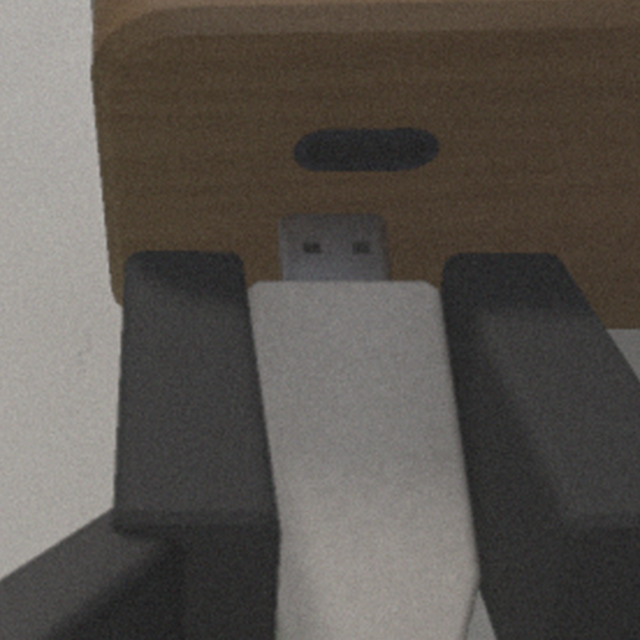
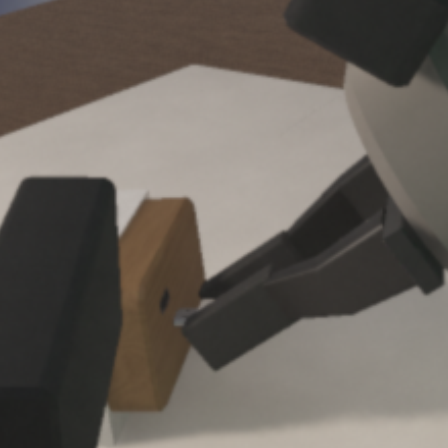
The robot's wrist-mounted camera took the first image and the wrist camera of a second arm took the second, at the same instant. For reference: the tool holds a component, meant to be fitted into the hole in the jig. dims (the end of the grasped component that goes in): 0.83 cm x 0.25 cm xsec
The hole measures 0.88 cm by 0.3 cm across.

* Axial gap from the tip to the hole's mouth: 3.4 mm
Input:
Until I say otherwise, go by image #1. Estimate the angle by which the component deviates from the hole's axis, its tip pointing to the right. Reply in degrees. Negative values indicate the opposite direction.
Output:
0
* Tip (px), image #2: x=176, y=317
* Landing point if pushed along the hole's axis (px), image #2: x=164, y=317
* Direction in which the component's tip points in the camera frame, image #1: [0.01, -0.82, 0.57]
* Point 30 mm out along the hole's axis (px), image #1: x=408, y=527
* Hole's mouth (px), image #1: x=365, y=150
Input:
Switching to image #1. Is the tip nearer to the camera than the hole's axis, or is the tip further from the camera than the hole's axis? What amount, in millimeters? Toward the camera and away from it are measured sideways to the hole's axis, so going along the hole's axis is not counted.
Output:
Further, 3.9 mm
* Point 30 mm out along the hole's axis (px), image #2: x=263, y=298
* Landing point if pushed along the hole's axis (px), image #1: x=328, y=185
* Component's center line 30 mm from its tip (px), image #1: x=367, y=605
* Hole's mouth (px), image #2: x=164, y=300
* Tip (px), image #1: x=331, y=221
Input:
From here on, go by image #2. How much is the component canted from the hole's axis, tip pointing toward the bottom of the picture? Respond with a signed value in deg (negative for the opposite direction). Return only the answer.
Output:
0
